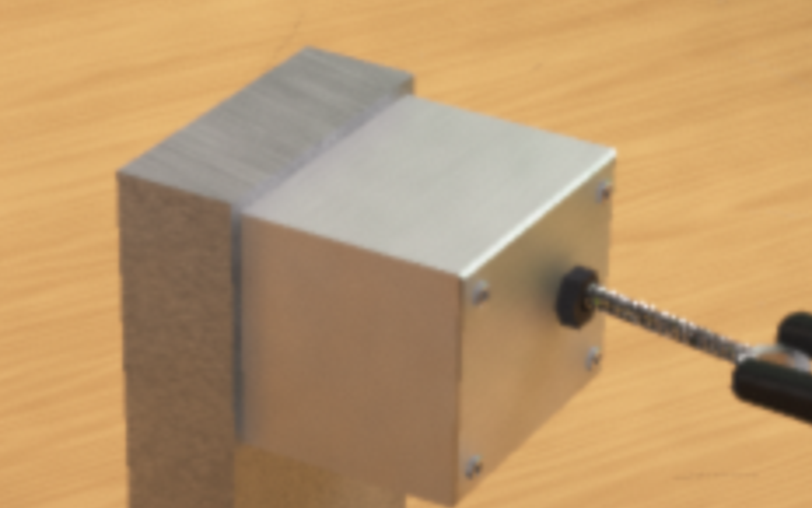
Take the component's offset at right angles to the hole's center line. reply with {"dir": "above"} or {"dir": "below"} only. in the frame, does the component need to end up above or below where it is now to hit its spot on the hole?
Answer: {"dir": "below"}

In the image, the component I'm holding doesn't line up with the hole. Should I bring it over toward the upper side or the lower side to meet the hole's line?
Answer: lower

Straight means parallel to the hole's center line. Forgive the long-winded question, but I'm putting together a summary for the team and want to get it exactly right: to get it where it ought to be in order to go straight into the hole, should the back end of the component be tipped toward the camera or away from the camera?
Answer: Away

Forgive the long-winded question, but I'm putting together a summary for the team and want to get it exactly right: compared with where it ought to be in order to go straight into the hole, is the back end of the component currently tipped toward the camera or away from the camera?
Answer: Toward

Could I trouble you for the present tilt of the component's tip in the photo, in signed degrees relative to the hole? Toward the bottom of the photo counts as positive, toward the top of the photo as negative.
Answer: -5.0°

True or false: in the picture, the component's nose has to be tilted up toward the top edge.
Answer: False

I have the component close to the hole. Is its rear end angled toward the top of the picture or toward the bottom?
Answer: Bottom
